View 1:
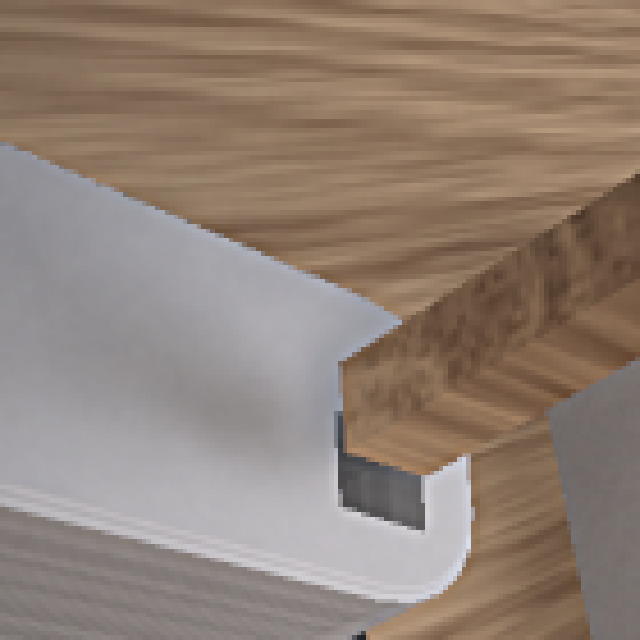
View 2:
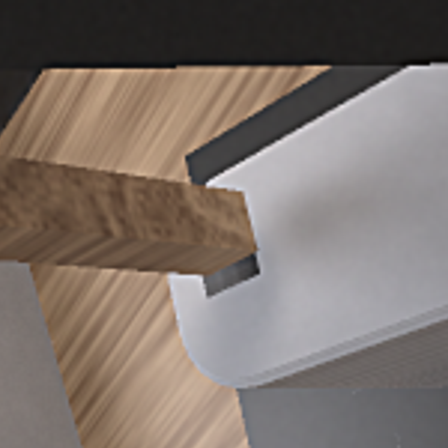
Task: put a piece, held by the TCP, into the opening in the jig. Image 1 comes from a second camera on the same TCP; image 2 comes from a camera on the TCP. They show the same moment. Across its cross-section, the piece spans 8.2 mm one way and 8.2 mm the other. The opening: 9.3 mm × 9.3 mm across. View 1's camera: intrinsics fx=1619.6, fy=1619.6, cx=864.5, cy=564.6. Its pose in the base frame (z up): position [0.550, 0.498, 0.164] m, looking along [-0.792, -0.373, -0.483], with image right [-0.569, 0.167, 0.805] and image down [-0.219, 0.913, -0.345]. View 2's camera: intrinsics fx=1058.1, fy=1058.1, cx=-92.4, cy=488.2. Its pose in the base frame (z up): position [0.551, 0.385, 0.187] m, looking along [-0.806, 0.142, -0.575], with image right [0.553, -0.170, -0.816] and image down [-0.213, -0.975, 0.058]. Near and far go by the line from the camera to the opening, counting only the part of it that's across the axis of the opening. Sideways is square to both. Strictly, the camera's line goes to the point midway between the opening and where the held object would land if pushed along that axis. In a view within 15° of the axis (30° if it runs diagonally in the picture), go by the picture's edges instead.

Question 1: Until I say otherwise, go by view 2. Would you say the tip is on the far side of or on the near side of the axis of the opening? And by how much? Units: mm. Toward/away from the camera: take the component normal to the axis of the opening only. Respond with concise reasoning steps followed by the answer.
View 2: tip at [226, 234], opening at [226, 255]
View 1: tip at [381, 422], opening at [381, 472]
Let g be the gap along the axis, d the offset away from view 2's camera, and s the offset downward in view 2
s ≈ -2.6 mm
In view 2 it looks 0.3 mm out along the axis: 0.62 g + 0.78 d + 0.01 s = 0.3
In view 1 it looks -3.6 mm across the axis (down is positive): 0.91 d - 0.41 s = -3.6
Solving: g = 7.0 mm, d = -5.1 mm
So: Near side, 5.1 mm
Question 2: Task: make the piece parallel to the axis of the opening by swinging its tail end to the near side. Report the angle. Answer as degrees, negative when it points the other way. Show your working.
If it were straight, the piece would be seen about 39° from end-on
It's seen about 39° from end-on
Its tail end leans 39 - 39 = 0°
So: 0
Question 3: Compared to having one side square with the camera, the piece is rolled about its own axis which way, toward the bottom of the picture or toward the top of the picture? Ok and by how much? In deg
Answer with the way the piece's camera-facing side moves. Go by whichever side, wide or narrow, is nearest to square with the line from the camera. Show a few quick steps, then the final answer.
Across its tip, its midline runs from [219, 205] to [234, 264]
Square to the camera, that would run from [232, 202] to [221, 266]
So it's rolled about 30° toward the top of the picture
So: Up, 30°
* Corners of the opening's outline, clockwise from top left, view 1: [335, 410], [419, 440], [426, 532], [340, 506]
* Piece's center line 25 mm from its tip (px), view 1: [599, 291]
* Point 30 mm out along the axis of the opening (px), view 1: [632, 330]
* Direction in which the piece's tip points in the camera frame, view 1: [-0.80, 0.35, 0.48]
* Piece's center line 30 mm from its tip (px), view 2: [60, 216]
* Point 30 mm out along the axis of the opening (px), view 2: [69, 238]
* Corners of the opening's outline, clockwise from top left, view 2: [193, 237], [245, 209], [260, 273], [207, 298]
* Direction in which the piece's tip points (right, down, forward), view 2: [0.81, -0.07, 0.58]
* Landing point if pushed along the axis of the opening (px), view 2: [259, 238]
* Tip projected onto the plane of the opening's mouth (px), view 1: [327, 454]
